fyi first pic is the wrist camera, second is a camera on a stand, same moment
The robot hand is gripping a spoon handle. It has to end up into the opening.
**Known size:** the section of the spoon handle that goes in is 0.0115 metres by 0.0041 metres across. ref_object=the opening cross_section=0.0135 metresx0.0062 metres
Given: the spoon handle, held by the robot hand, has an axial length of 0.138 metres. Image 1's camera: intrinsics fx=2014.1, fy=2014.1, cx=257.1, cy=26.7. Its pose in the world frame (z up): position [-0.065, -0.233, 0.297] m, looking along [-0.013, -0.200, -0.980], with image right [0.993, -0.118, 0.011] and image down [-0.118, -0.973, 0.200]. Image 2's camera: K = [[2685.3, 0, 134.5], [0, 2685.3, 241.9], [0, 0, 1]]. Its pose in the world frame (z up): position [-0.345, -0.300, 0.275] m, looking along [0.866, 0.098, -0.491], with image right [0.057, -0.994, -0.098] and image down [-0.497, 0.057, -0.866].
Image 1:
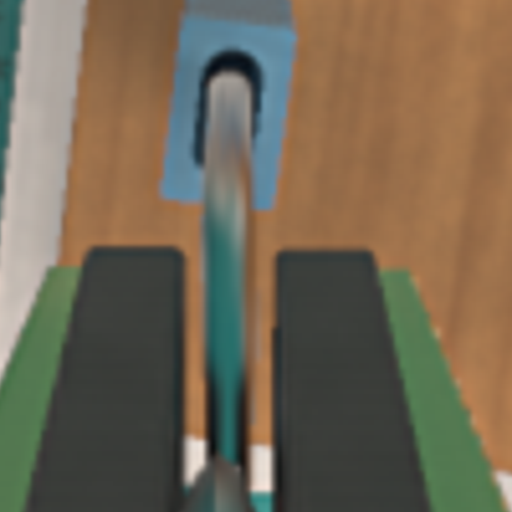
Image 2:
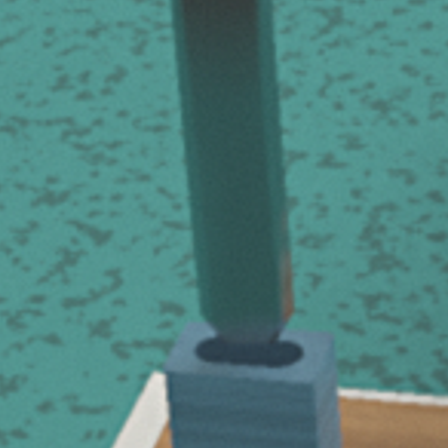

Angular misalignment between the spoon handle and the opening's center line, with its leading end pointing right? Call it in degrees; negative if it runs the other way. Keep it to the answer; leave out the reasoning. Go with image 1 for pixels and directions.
0
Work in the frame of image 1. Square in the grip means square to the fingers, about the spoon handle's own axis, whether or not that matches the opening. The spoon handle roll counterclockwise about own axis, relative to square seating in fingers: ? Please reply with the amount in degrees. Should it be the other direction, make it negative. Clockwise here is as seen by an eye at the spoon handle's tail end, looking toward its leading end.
2
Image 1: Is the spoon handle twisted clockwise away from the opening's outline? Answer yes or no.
No
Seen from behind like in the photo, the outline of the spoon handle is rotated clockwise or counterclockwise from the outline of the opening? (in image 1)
counterclockwise
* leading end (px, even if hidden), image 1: [230, 121]
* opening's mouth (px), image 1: [228, 115]
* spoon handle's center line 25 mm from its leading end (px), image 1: [229, 194]
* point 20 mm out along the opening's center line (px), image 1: [227, 169]
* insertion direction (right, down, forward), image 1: [-0.01, -0.20, 0.98]
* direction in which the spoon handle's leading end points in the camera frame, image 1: [-0.01, -0.21, 0.98]
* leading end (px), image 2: [249, 338]
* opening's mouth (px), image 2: [248, 351]
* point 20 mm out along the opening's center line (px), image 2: [235, 206]
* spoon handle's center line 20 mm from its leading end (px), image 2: [237, 192]
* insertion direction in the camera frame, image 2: [0.10, 0.87, 0.49]
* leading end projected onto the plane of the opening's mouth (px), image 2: [250, 350]
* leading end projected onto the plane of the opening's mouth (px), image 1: [230, 116]
